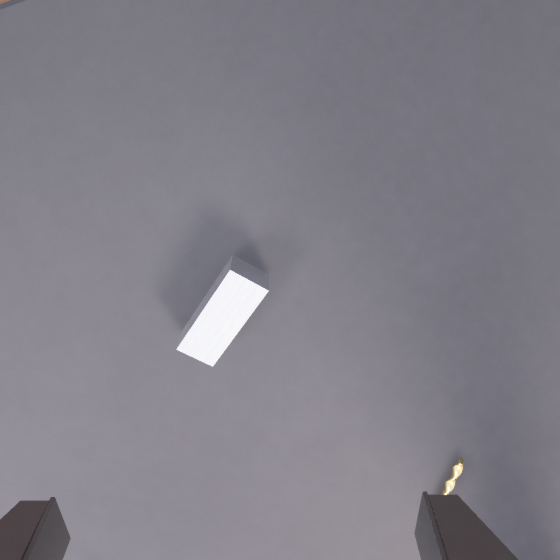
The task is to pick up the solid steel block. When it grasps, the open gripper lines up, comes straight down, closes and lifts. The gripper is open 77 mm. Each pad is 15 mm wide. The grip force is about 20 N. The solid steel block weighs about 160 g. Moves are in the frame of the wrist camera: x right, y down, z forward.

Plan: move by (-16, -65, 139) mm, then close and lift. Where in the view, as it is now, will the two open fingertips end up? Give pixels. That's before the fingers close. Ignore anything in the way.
(152, 252) and (307, 249)

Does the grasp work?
No.
